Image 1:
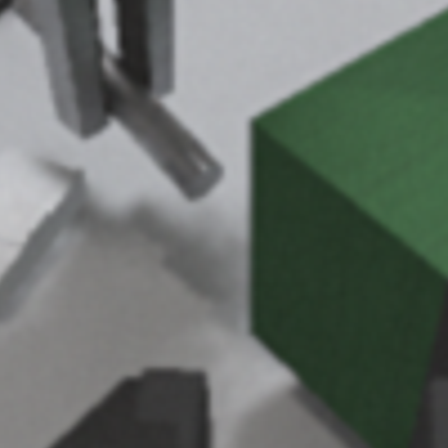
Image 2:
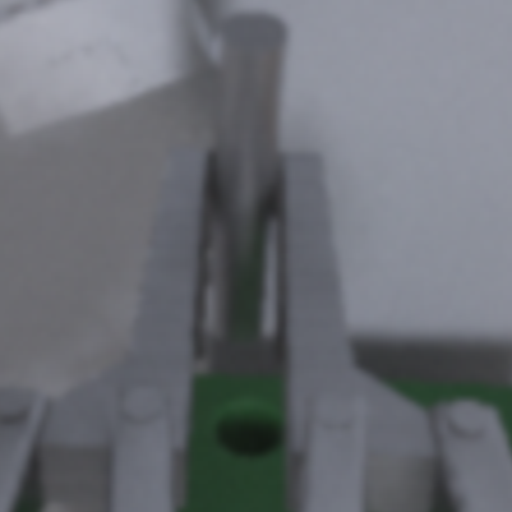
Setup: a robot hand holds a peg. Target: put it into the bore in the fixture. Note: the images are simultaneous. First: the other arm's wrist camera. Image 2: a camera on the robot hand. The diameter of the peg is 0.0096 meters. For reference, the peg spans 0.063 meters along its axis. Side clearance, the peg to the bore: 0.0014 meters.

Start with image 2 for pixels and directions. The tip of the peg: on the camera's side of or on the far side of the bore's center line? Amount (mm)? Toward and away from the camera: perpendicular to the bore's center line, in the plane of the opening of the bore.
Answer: 0 mm
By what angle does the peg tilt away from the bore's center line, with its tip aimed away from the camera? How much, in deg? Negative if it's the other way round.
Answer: 9
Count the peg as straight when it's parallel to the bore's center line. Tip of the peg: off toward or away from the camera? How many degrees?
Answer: Away, 9°
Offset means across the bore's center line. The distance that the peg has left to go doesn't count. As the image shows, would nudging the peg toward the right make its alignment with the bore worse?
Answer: No
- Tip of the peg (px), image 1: (205, 182)
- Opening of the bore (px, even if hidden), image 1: (305, 251)
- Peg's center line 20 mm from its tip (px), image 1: (145, 118)
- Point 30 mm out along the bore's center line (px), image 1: (202, 164)
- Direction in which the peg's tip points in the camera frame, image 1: [0.63, 0.72, -0.28]
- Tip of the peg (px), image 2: (236, 322)
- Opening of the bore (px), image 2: (249, 427)
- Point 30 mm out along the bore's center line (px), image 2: (253, 304)
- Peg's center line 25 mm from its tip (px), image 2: (242, 222)
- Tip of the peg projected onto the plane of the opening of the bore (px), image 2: (233, 427)
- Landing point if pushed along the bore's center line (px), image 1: (294, 258)
